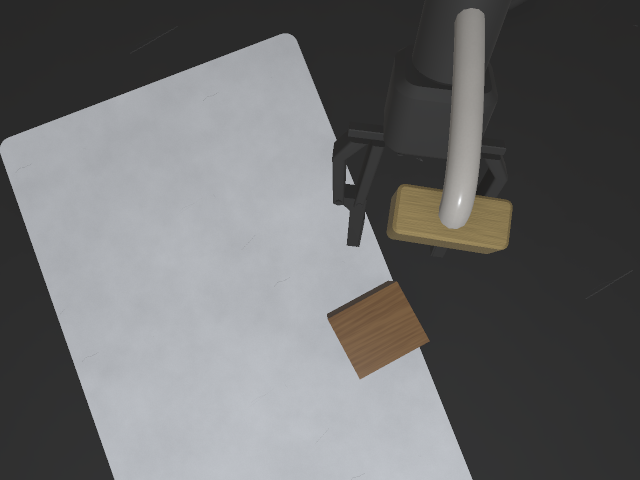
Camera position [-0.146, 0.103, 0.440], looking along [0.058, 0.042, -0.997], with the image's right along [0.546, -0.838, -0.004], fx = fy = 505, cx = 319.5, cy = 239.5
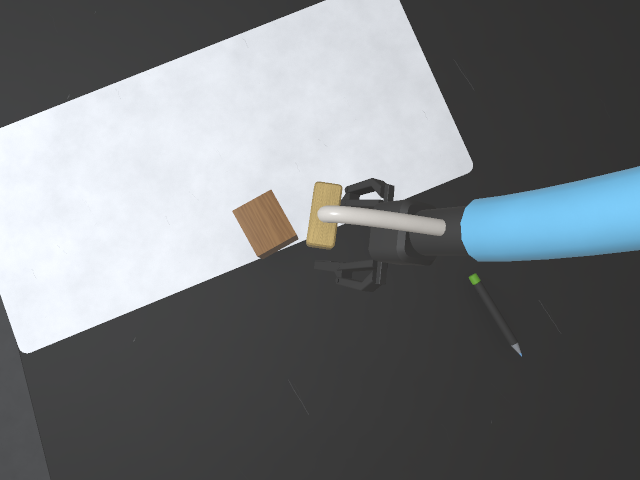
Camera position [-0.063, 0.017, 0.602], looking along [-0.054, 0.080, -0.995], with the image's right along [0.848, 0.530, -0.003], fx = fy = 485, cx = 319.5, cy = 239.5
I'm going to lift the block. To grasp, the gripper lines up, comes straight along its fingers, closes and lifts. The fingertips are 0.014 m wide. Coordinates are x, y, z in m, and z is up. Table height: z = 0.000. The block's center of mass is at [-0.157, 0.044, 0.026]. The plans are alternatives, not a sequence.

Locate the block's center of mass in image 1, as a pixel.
[374, 326]

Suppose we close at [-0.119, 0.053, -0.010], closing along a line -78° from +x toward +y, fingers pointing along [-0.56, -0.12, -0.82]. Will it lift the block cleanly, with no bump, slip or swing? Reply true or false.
false

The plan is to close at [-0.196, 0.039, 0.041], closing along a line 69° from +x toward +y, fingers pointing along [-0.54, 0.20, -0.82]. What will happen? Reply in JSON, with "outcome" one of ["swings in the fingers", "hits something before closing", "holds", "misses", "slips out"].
{"outcome": "hits something before closing"}
